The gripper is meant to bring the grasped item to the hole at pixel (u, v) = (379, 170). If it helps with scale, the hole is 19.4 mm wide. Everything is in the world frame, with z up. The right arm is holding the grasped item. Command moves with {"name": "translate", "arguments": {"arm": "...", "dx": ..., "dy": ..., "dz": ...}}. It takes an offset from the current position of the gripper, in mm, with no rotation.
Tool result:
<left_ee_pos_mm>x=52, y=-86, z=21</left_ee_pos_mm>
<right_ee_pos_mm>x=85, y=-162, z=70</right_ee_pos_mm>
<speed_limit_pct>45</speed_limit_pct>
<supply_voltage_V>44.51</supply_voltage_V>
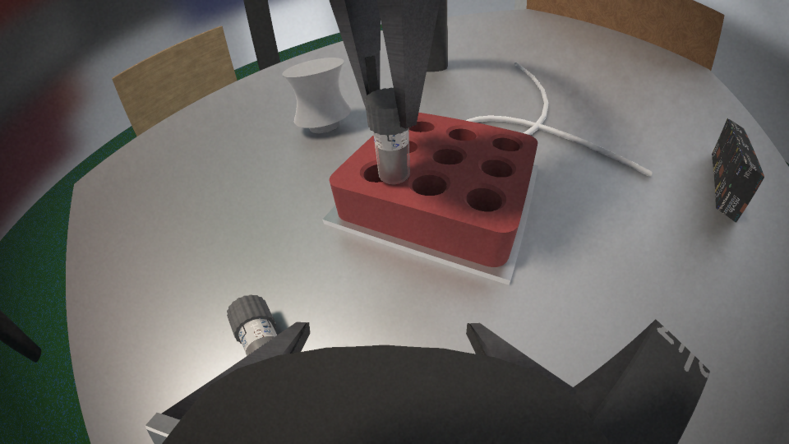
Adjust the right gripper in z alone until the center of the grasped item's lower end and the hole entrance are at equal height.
{"name": "translate", "arguments": {"arm": "right", "dx": 0, "dy": 0, "dz": -2}}
